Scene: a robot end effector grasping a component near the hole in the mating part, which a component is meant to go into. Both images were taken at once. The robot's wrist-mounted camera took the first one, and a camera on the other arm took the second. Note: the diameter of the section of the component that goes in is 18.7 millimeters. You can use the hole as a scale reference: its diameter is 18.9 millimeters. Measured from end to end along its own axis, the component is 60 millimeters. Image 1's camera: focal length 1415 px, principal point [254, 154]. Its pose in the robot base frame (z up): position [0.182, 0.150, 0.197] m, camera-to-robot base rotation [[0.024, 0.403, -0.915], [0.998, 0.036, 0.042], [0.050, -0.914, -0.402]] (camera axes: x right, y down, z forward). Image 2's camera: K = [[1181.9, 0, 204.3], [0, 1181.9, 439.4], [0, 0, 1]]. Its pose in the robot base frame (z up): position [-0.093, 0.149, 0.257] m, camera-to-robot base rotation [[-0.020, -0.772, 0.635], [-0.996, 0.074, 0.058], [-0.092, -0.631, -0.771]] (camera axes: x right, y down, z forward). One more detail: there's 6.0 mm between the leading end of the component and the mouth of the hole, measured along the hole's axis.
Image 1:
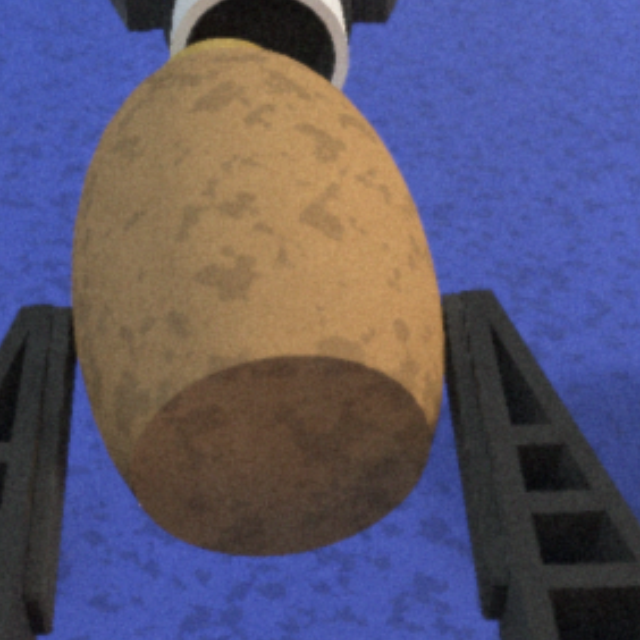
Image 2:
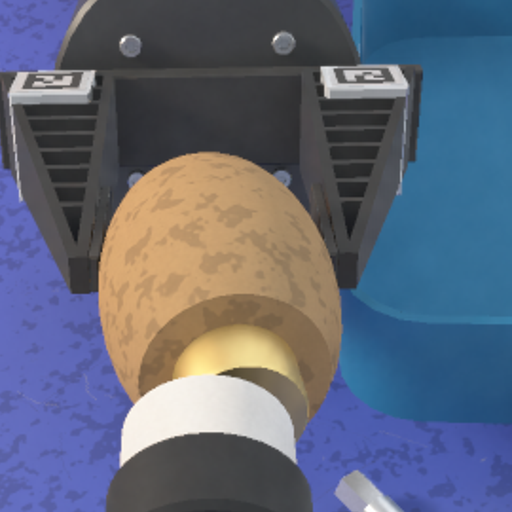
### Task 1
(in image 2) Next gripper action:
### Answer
Tilt the component's rear end 6° to the right and 7° toward the viewer, pivoting on its tip. Shift the component 5 mm to the left and 2 mm toward the viewer. Then guide it straight in.
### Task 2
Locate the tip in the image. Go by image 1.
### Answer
[220, 97]
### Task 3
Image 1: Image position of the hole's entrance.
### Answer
[259, 60]
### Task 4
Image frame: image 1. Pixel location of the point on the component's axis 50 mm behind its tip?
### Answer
[269, 386]
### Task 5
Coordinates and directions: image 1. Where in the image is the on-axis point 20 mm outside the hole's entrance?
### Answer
[263, 136]
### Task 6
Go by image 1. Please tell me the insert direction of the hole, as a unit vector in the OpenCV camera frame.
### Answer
[-0.02, -0.50, 0.86]
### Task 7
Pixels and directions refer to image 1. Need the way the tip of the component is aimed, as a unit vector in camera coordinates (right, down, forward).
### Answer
[-0.12, -0.61, 0.79]
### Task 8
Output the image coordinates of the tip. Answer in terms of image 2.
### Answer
[244, 419]
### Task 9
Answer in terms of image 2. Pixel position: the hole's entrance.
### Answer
[207, 439]
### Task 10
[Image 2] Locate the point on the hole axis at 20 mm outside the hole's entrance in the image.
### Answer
[206, 345]
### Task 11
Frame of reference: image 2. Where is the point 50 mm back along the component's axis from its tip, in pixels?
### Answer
[207, 252]
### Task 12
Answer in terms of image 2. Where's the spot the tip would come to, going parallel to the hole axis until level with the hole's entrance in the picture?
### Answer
[246, 449]
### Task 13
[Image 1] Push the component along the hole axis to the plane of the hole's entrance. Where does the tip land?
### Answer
[220, 75]
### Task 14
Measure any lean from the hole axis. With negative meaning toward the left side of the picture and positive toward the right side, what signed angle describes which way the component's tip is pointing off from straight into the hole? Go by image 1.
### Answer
-6°
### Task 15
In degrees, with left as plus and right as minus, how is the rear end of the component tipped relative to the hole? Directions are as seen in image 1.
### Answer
-6°
